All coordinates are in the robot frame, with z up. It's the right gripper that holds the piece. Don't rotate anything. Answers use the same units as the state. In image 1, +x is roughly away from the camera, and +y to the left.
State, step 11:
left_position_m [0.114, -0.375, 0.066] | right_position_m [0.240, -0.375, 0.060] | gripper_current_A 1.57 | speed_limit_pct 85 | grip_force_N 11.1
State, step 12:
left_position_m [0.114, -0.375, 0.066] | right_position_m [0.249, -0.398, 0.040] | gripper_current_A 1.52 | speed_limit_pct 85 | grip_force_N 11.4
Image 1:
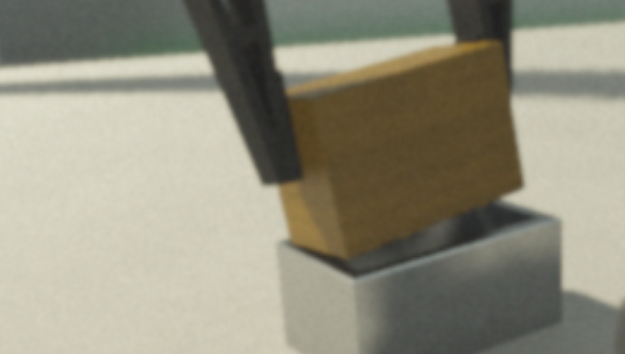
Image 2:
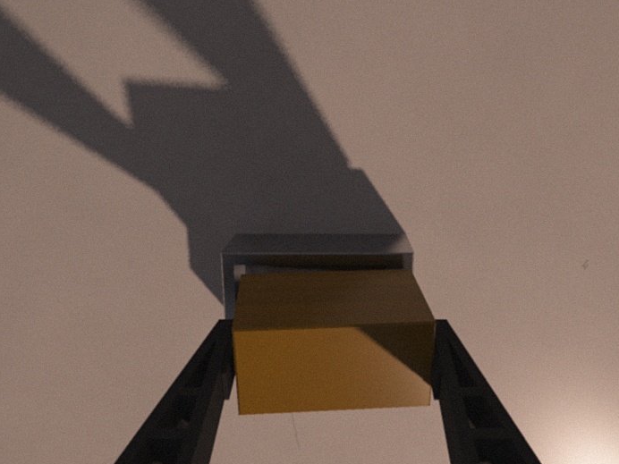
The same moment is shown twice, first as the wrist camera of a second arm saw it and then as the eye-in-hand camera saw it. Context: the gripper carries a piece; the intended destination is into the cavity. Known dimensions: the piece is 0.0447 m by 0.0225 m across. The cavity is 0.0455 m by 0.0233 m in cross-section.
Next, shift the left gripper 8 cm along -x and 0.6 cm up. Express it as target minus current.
[-0.080, 0.000, 0.006]
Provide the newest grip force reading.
11.4 N
